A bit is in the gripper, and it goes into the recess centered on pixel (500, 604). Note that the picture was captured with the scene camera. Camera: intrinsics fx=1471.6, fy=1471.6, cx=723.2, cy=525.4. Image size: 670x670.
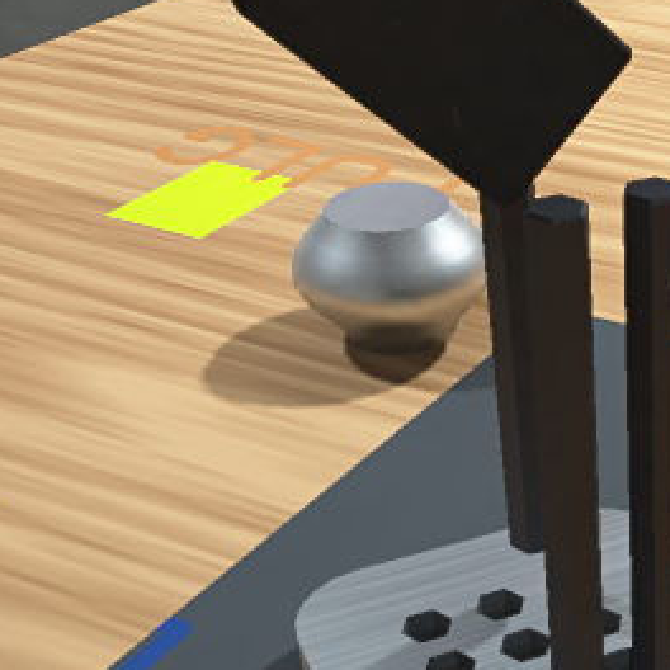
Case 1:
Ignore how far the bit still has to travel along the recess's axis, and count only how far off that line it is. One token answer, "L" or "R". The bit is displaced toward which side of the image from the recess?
R

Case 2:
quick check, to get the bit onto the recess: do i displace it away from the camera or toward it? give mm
toward the camera, 3 mm

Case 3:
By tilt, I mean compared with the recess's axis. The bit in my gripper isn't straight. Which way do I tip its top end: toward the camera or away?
Toward the camera.
